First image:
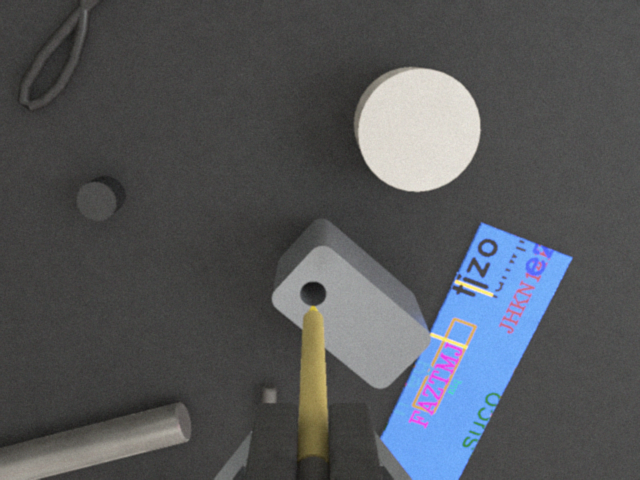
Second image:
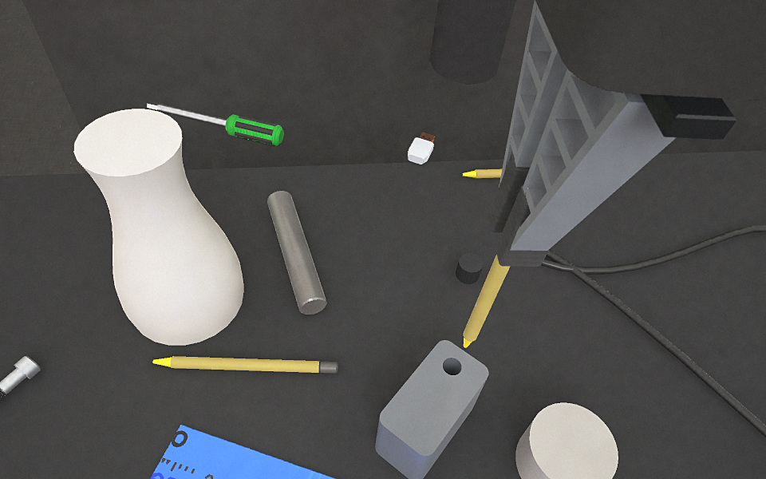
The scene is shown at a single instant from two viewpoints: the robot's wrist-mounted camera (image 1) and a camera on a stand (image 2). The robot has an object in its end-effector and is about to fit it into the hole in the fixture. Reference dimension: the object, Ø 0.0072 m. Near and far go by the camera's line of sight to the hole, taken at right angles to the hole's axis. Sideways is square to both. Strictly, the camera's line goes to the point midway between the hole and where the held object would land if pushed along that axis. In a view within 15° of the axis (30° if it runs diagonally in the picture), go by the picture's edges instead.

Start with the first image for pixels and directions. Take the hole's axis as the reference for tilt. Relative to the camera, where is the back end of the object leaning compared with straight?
Toward the camera

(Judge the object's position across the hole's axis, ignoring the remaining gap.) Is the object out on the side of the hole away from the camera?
No
